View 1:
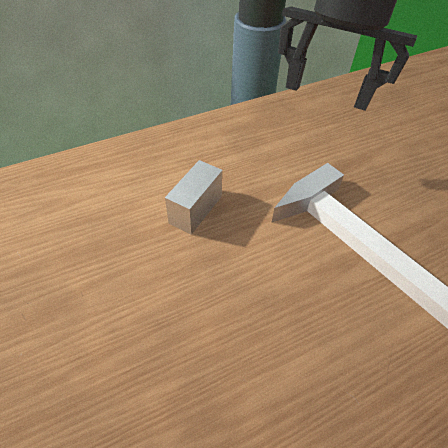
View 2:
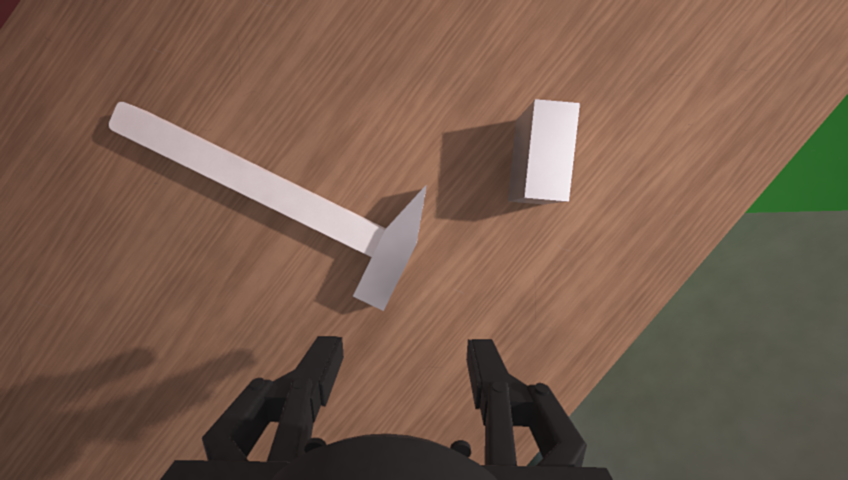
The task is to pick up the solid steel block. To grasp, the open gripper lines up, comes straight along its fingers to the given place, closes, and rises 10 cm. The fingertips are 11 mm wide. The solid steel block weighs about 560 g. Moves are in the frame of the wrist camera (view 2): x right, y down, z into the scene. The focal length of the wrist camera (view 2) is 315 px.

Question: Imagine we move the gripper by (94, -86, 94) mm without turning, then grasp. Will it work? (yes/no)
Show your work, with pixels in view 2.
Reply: Open fingertips: (501, 189) and (575, 190)
Their height above the table: 7 mm
Way in: clear.
The fingers overlap it by 36 mm from their tips.
Width at the pads: 28 mm
Once gripped, the pads press on it head-on.
Weight: about 560 g
Center of mass: (540, 157)
The pads can hold that.
Answer: yes
